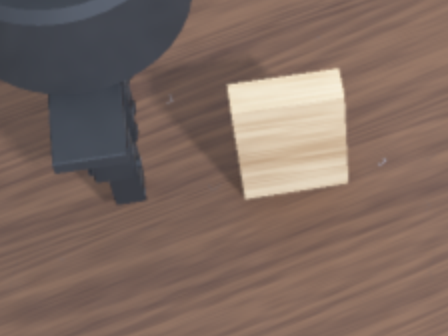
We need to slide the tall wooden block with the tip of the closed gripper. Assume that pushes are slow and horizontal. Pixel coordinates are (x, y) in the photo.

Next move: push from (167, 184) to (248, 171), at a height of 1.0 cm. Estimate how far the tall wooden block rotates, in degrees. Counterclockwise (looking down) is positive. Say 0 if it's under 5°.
0
